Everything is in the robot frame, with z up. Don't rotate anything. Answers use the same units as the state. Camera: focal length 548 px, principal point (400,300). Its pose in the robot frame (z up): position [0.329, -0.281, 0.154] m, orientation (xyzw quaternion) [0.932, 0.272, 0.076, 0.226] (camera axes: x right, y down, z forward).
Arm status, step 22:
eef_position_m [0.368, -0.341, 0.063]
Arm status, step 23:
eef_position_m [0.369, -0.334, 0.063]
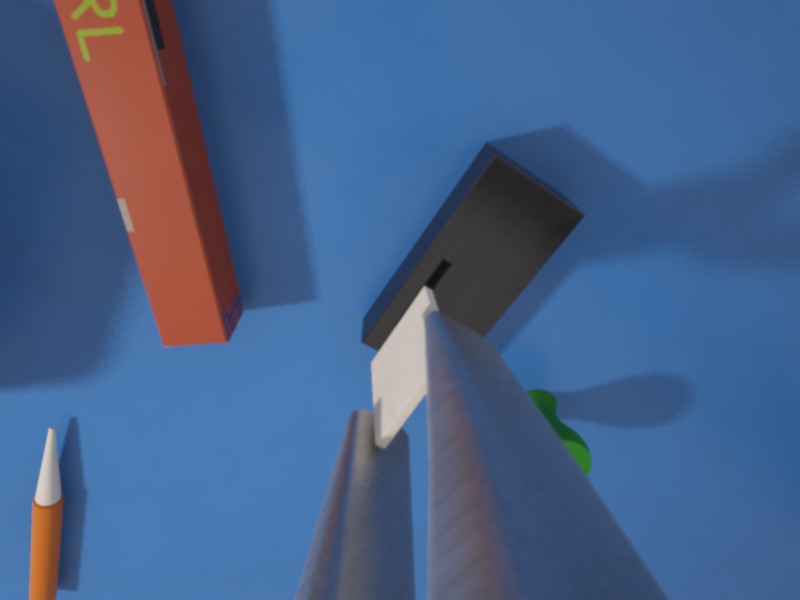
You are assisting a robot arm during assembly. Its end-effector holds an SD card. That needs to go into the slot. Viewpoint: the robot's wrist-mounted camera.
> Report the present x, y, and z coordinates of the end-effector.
[0.369, -0.334, 0.063]

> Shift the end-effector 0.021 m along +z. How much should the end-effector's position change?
[0.000, 0.000, 0.021]
